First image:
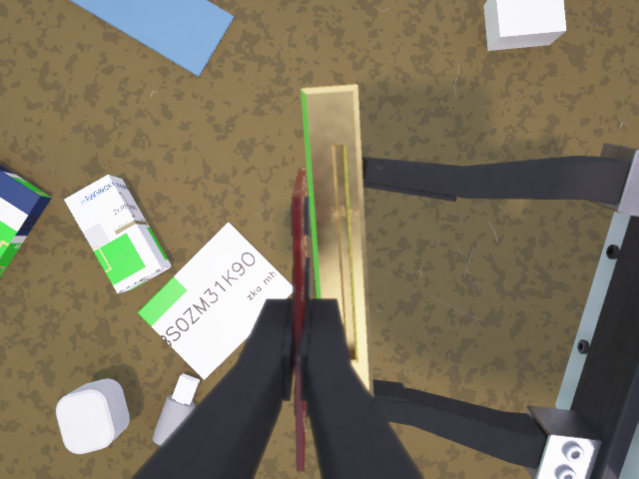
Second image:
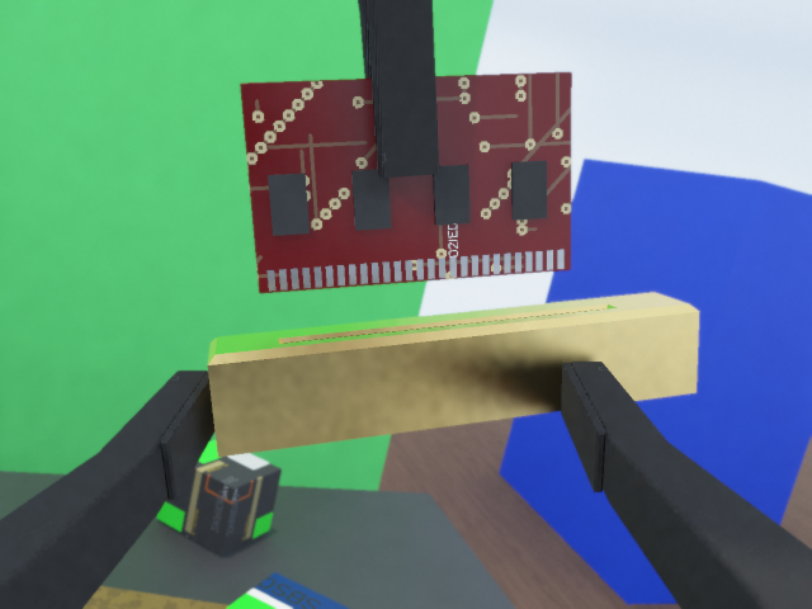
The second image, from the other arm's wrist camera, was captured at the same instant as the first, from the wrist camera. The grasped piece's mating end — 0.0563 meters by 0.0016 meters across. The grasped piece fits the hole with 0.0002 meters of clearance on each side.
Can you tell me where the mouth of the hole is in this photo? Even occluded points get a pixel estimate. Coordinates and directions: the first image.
[345, 259]
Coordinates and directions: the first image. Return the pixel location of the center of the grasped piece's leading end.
[303, 281]
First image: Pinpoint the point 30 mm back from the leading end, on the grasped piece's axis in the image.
[299, 332]
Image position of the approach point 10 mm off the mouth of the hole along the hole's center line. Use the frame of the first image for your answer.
[347, 272]
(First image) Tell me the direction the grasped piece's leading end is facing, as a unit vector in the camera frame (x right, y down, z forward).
[0.00, -0.27, 0.96]
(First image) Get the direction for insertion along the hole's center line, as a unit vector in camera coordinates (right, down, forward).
[0.01, -0.27, 0.96]
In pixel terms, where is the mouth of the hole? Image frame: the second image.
[453, 322]
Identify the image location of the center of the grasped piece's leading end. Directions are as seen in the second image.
[419, 281]
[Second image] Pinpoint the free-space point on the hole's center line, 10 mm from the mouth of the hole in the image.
[451, 263]
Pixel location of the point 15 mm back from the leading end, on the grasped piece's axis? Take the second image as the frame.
[415, 196]
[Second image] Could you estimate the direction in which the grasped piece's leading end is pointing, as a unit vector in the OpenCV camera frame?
[0.04, 0.97, 0.23]
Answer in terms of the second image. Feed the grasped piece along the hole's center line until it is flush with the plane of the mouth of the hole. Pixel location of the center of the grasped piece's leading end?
[420, 311]
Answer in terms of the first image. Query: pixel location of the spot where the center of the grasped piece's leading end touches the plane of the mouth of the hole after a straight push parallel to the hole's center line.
[304, 274]
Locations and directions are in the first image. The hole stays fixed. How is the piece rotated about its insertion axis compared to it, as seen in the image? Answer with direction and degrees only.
clockwise 4 degrees
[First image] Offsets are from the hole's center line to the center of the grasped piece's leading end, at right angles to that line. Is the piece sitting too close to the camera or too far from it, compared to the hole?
Too far
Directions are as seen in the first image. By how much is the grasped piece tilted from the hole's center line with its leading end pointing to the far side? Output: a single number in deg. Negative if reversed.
0
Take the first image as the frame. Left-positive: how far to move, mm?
-11 mm
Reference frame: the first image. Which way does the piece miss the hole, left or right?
left
